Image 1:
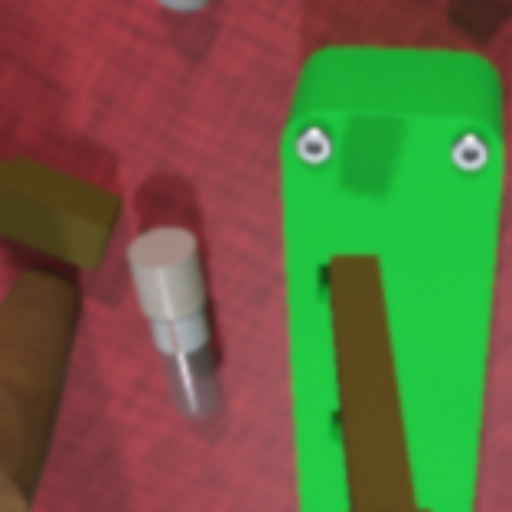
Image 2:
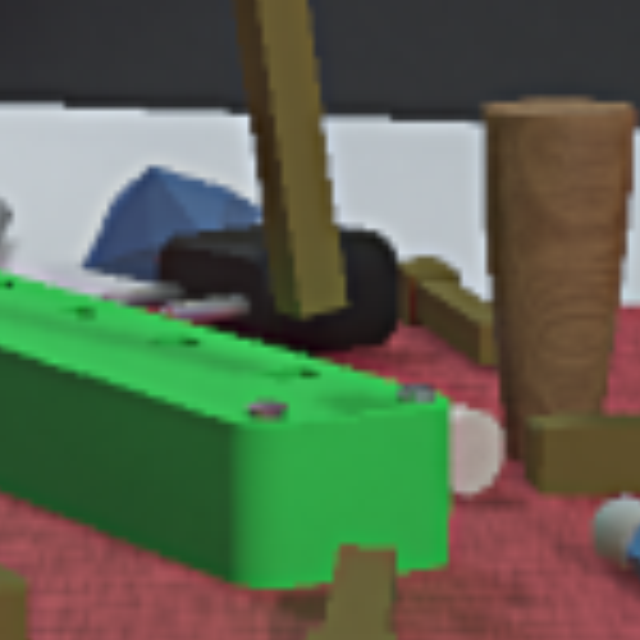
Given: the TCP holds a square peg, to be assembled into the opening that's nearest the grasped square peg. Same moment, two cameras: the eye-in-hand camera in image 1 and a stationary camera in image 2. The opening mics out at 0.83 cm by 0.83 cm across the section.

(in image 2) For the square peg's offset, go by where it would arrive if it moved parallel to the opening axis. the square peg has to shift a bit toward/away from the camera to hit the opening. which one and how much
away, 11 mm

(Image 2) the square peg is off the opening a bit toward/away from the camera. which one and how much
toward, 11 mm

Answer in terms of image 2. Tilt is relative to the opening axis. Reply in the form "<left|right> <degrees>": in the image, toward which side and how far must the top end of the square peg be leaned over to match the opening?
right 8

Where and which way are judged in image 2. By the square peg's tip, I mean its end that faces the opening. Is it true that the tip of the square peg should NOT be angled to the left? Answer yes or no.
no

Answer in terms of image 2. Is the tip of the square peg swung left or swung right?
It's swung right.

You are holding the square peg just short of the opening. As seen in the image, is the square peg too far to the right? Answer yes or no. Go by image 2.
Yes

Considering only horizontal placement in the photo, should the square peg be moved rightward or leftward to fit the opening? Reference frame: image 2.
It should be moved leftward.

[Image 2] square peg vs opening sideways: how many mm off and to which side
3 mm, right

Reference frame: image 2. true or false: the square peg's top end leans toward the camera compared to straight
true

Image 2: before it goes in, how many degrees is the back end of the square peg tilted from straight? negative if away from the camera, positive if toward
+4°
